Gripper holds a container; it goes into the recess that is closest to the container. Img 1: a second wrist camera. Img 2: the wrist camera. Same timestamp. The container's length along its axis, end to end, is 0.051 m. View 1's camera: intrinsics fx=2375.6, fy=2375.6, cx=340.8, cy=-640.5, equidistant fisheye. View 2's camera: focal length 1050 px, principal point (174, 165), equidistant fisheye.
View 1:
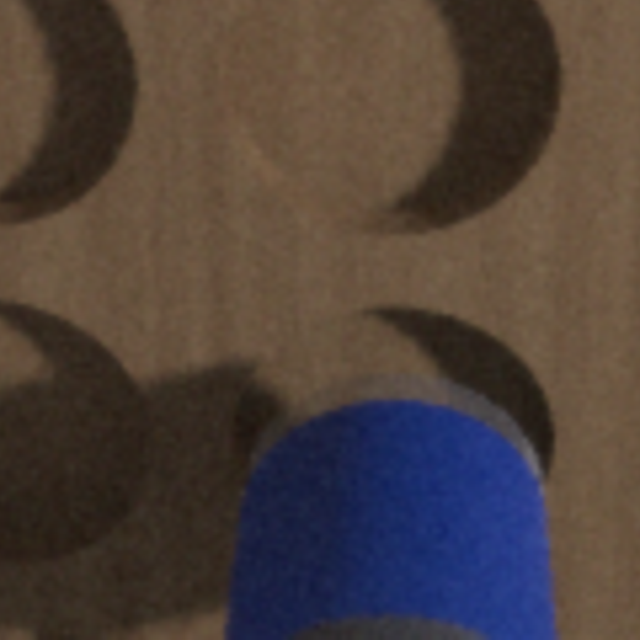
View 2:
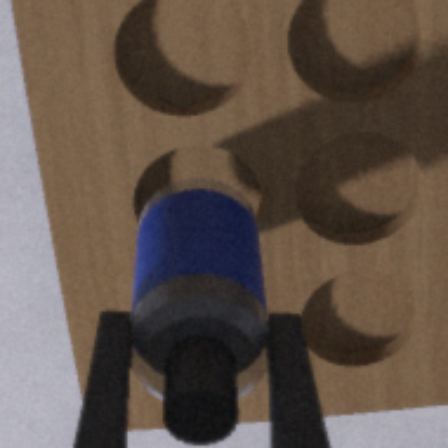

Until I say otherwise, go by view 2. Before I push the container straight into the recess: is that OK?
Yes. It's lined up and straight, so guide it straight in.
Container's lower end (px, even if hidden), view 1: (394, 482)
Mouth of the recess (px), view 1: (393, 444)
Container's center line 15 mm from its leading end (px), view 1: (391, 601)
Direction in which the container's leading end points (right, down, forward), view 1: [0.03, -0.09, 1.00]
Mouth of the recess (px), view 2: (198, 203)
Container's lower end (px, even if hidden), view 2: (198, 224)
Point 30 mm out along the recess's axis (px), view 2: (200, 300)
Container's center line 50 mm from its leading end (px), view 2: (200, 414)
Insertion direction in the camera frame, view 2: [0.01, -0.47, 0.88]
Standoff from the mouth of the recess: 0.006 m
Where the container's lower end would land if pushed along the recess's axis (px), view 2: (197, 206)
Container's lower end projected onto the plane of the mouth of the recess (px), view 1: (395, 438)
